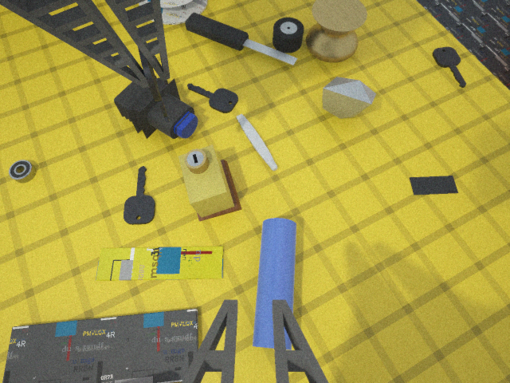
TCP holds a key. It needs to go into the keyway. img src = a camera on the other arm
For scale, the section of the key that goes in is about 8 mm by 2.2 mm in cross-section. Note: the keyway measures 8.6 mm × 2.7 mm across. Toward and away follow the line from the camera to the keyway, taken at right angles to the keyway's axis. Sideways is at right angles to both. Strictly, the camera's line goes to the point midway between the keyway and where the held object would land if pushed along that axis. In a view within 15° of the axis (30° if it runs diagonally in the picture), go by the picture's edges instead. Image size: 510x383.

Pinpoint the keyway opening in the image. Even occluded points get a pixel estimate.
x=195, y=158
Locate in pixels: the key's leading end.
x=167, y=120
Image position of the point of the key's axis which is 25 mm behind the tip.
x=158, y=96
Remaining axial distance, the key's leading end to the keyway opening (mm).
56.3 mm
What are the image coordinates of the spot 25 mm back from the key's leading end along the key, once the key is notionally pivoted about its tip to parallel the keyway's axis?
x=153, y=97
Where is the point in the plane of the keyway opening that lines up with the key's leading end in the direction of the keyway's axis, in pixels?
x=191, y=159
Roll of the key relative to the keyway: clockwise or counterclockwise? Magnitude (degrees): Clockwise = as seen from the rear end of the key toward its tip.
Unclear from this view: somewhere between 5 degrees clockwise and 23 degrees counterclockwise. A closer look or another angle would help.
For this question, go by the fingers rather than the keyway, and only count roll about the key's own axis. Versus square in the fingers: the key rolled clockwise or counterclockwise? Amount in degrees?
Can't tell exactly from this view: probably between 14 degrees clockwise and 14 degrees counterclockwise. I'd look again from closer, or from another side.
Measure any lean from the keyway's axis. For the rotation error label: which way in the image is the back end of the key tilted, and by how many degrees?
Right, 7°
